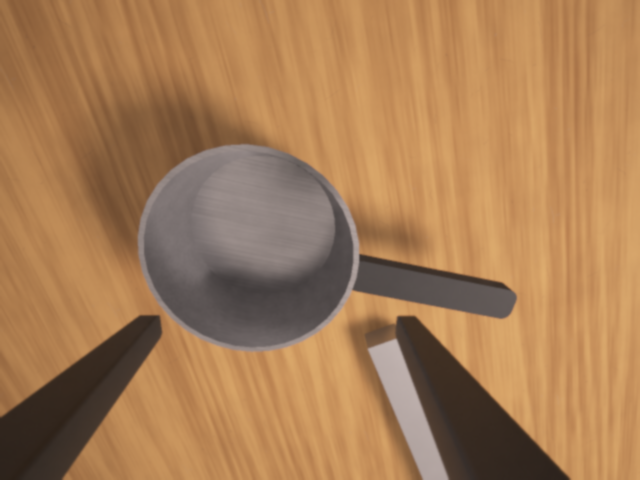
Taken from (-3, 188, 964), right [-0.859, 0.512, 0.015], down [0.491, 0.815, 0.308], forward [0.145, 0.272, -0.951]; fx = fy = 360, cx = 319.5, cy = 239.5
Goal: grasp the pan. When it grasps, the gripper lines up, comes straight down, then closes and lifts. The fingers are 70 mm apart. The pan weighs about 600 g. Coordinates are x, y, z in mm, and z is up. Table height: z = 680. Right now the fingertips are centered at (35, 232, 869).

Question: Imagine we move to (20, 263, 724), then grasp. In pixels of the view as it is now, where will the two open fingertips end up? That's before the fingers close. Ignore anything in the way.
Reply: (290, 238) and (390, 238)

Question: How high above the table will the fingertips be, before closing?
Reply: 44 mm

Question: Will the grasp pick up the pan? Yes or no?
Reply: Yes

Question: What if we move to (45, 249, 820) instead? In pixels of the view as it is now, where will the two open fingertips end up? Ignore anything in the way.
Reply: (213, 304) and (370, 305)

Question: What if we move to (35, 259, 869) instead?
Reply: (216, 390) and (435, 390)

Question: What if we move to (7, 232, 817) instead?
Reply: (265, 227) and (428, 229)

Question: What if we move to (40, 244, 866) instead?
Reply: (178, 355) and (398, 356)

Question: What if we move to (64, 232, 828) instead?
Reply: (145, 304) and (313, 304)

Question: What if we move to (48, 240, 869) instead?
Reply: (146, 363) and (372, 364)

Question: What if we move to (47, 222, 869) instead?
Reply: (110, 317) and (347, 318)
